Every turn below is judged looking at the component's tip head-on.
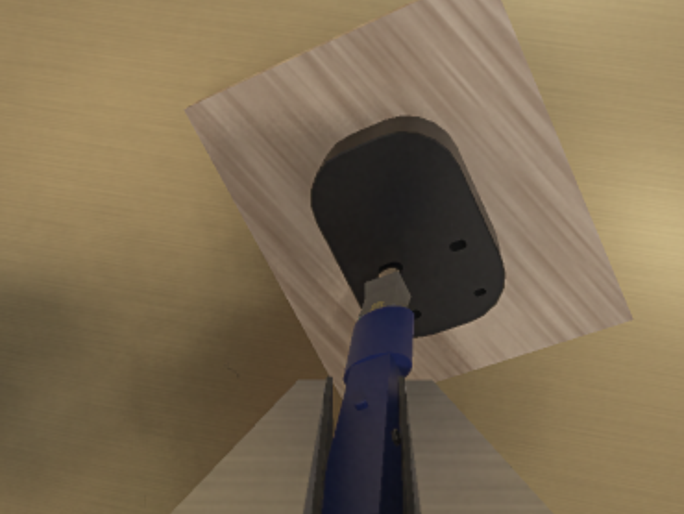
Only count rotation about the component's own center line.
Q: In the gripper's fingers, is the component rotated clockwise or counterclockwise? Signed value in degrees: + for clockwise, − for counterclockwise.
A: +25

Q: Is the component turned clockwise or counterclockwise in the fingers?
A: Clockwise
